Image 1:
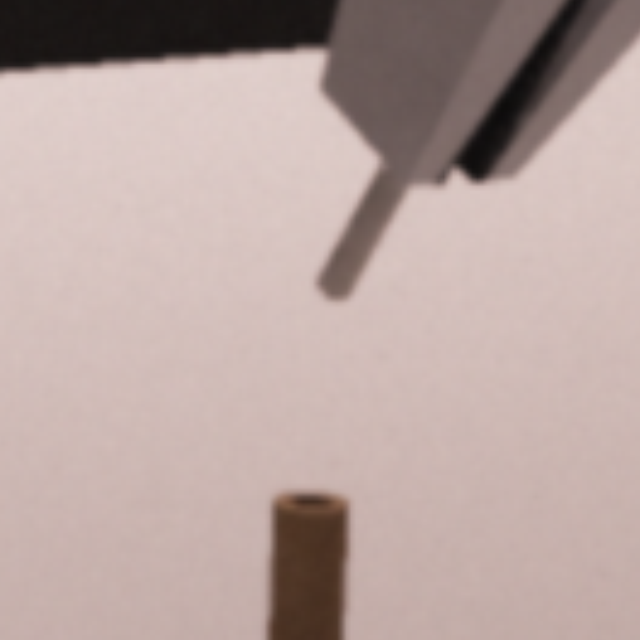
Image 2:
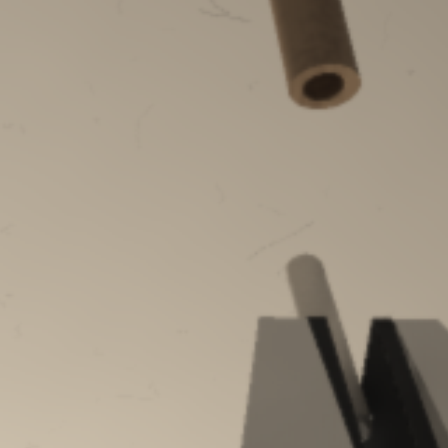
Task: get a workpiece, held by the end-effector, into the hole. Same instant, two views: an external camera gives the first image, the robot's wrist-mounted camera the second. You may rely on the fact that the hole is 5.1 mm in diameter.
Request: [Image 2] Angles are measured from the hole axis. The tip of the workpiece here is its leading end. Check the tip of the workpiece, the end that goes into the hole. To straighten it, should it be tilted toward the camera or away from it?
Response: Toward the camera

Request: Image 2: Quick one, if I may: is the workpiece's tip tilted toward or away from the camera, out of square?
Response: Away

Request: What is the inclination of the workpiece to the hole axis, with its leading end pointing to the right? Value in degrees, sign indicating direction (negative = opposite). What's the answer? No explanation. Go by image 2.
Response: -5

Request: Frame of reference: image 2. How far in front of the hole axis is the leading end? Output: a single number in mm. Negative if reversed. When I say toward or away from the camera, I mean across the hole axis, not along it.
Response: -2.2

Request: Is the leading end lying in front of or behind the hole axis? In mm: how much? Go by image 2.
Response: 2.2 mm behind
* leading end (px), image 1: (330, 293)
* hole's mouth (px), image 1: (311, 501)
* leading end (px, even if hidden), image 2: (303, 267)
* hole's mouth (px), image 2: (324, 87)
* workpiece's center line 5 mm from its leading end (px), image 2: (310, 291)
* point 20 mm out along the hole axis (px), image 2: (354, 227)
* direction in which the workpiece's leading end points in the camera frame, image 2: [0.00, -0.63, 0.77]
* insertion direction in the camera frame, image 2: [-0.07, -0.93, 0.37]
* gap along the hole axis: 22.8 mm
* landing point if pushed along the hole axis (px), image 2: (274, 107)
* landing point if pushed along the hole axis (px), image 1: (322, 486)

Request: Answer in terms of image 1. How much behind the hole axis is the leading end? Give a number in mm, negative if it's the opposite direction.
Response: 6.8

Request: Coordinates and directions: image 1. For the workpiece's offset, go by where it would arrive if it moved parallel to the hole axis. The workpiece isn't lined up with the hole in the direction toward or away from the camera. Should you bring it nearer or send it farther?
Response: Nearer

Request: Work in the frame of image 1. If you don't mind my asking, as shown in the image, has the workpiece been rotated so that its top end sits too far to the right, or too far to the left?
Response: Its top end sits 23° too far to the right.
